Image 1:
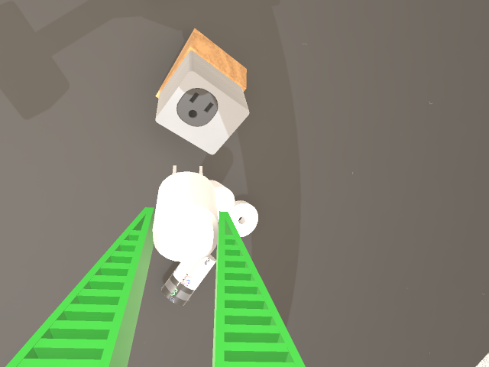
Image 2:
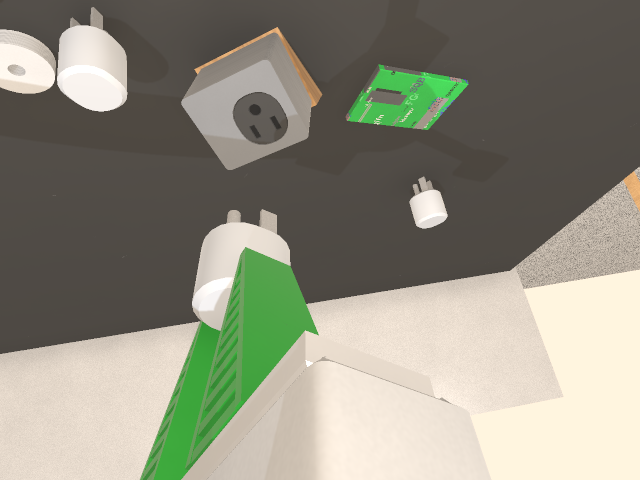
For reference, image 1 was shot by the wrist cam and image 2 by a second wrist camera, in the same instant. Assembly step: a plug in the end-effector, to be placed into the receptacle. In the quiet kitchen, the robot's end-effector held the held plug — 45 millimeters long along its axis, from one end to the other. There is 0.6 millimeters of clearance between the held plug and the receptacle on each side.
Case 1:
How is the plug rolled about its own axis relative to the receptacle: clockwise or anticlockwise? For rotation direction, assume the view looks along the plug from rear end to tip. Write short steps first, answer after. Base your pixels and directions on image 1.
Across its tip, its midline runs from [173, 179] to [201, 179]
Matched to the receptacle, that would run from [175, 172] to [199, 186]
So it's rolled about 34° anticlockwise
=> Anticlockwise

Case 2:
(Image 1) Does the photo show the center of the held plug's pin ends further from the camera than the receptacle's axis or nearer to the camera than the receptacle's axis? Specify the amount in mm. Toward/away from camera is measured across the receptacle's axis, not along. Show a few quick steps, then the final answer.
Image 1: tip at [187, 179], receptacle at [197, 108]
Image 2: tip at [248, 219], receptacle at [260, 119]
Let g be the gap along the axis, d the offset away from image 1's camera, and s the offset to the right in image 1
s ≈ -6.7 mm
In image 1 it looks 35.3 mm out along the axis: 0.44 g + 0.9 d + 0.03 s = 35.3
In image 2 it looks 36.5 mm out along the axis: 0.46 g - 0.15 d + 0.87 s = 36.5
Solving: g = 90.5 mm, d = -4.8 mm
=> 4.8 mm nearer

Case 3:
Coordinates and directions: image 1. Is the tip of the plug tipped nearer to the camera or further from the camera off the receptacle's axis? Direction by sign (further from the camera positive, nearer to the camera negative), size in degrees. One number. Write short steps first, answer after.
If it were straight, the plug would be seen about 37° from end-on
It's seen about 32° from end-on
Its rear end leans 37 - 32 = 5° nearer to the camera, so its tip points further from the camera
=> 5

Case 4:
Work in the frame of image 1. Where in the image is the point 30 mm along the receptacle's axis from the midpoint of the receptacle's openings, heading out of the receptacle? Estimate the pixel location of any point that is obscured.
[198, 128]

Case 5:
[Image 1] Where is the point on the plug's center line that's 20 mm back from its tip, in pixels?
[187, 202]

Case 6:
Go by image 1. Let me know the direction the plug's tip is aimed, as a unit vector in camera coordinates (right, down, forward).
[-0.12, -0.53, 0.84]

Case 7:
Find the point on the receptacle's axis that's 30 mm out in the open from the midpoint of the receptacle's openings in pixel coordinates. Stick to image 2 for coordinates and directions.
[252, 147]

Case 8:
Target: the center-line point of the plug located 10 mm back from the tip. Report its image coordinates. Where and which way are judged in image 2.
[247, 237]

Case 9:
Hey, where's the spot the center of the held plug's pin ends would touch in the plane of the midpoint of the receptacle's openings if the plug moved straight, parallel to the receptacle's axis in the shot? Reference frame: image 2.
[273, 113]

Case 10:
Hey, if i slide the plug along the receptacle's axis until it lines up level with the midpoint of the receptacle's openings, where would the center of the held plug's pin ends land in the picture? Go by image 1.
[187, 102]
